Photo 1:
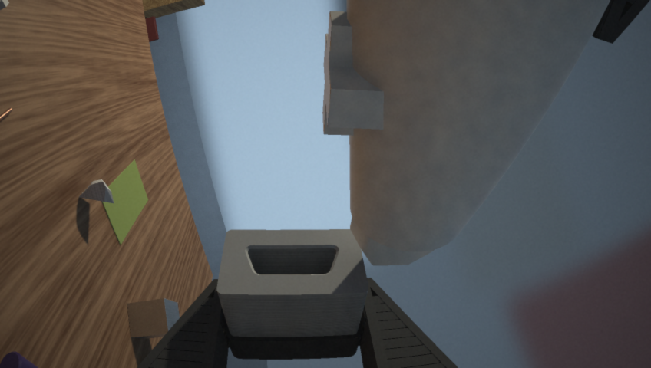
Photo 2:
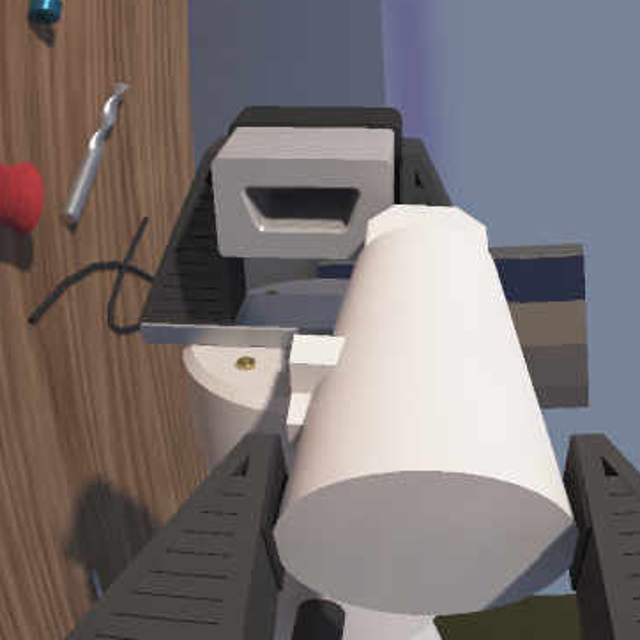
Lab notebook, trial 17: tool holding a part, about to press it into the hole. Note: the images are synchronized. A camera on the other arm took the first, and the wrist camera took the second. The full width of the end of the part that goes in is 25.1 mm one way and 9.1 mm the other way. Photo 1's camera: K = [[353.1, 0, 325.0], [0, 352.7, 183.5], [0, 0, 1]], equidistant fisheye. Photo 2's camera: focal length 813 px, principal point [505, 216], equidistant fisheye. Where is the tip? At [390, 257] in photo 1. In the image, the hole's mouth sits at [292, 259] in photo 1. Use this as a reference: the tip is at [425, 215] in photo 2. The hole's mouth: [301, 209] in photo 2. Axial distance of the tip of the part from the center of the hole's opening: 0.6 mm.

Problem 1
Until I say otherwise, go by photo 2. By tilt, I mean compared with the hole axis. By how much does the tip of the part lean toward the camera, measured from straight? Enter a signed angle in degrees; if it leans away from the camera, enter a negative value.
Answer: 9.6°
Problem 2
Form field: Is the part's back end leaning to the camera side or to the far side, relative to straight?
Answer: The back end leans 9.6° to the far side.
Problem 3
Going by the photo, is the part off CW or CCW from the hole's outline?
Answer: It's off 2.0° CW.
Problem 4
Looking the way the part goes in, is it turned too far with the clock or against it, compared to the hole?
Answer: With it
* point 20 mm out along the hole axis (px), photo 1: [291, 205]
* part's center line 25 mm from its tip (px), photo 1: [411, 201]
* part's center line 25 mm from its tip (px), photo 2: [425, 284]
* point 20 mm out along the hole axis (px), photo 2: [288, 248]
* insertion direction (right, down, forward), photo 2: [-0.10, -0.39, 0.91]
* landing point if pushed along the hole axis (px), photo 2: [425, 214]
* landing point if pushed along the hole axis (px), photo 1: [389, 258]
